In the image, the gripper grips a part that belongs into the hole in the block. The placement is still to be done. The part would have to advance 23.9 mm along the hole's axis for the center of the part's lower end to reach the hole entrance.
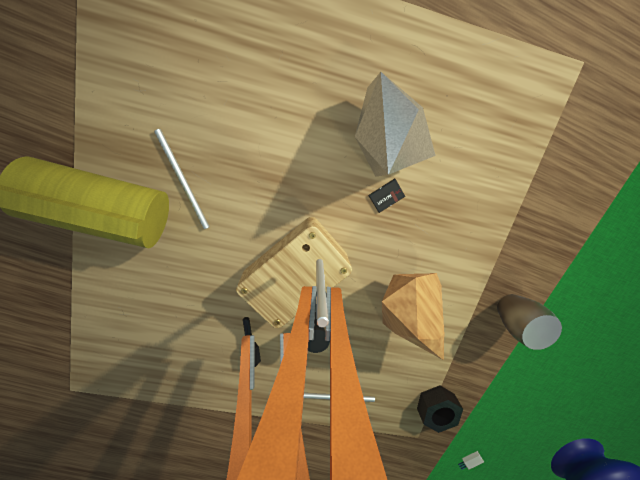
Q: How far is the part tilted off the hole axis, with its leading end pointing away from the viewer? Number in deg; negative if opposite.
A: 4
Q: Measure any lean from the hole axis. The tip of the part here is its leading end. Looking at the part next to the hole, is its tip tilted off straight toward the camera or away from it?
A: Its tip is tilted off away from the camera.
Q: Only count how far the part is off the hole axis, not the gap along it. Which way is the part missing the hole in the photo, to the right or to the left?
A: It's missing it to the right.
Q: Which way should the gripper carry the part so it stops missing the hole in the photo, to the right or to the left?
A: It should carry it to the left.
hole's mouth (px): (306, 248)
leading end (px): (319, 262)
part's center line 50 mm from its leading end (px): (321, 299)
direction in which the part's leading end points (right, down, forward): [-0.03, -0.24, 0.97]
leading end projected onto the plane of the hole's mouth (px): (317, 248)
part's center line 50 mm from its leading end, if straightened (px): (325, 306)
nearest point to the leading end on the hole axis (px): (306, 262)
